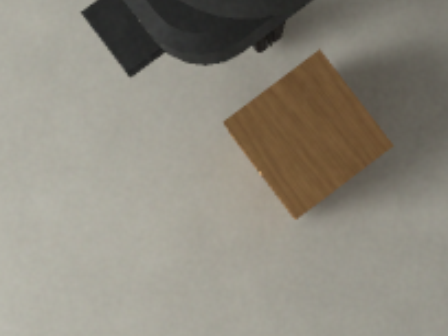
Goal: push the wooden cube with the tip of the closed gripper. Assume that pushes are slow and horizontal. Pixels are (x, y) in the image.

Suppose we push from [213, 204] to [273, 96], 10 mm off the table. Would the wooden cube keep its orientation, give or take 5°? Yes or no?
No
